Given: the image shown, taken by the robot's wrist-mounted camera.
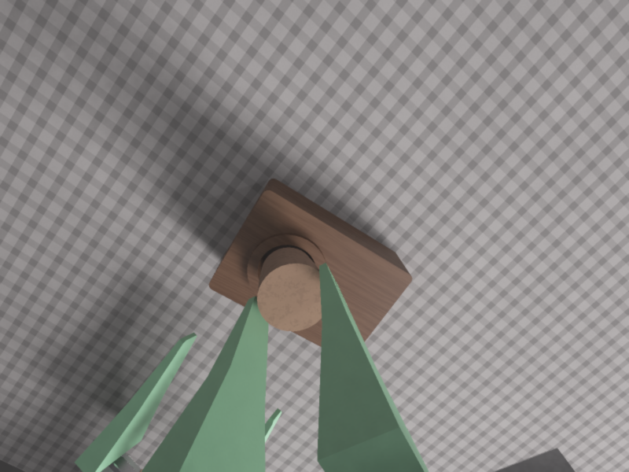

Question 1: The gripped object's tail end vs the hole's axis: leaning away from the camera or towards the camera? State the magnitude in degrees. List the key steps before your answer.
Leading end at (287,272)
30 mm back along its center line: (293,293)
If it were straight, that would be at (285,297)
The difference has a component of 3.7 px towards the camera
At about 1.79 px/mm, that's 3.7 / 1.79 = 2.1 mm
Its tail end leans asin(2.1 / 30) = 4° that way, so its leading end points away from the camera
Answer: 4 degrees towards
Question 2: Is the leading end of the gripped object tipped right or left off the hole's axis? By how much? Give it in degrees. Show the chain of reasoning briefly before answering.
Leading end at (287,272)
30 mm back along its center line: (293,293)
If it were straight, that would be at (285,297)
The difference has a component of 7.2 px right
At about 2.0 px/mm, that's 7.2 / 2.0 = 3.6 mm
Its tail end leans asin(3.6 / 30) = 7° that way, so its leading end points left
Answer: 7 degrees left
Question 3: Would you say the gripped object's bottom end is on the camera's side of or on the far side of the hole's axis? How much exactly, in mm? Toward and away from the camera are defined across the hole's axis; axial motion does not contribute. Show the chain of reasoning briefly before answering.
Leading end at (287,272), hole at (287,272)
Gap along the axis ≈ 2.2 mm
Pushed straight in, it lands at (287,270)
Its miss has a component of 1.8 px towards the camera
Scale that way ≈ 1.57 px/mm
Offset = 1.8 / 1.57 = 1.1 mm
Answer: 1.1 mm to the camera's side
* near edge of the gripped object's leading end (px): (289,247)
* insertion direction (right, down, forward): [-0.03, -0.32, 0.95]
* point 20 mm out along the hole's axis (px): (285,288)
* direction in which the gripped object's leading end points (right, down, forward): [-0.16, -0.26, 0.95]
